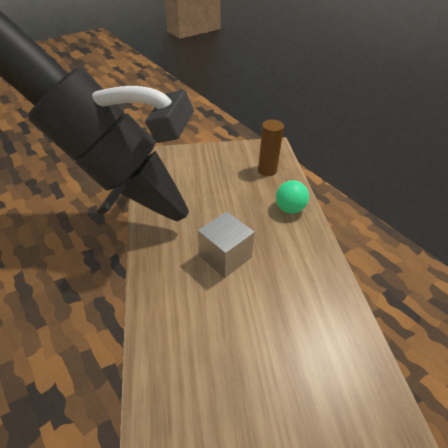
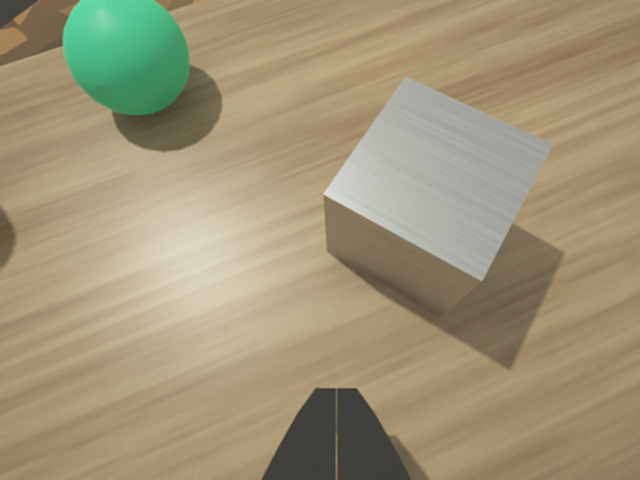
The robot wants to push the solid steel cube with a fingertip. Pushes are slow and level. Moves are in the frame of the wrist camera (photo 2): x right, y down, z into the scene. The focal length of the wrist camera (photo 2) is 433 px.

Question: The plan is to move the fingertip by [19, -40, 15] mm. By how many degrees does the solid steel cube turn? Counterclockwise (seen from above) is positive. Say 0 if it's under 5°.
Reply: 0
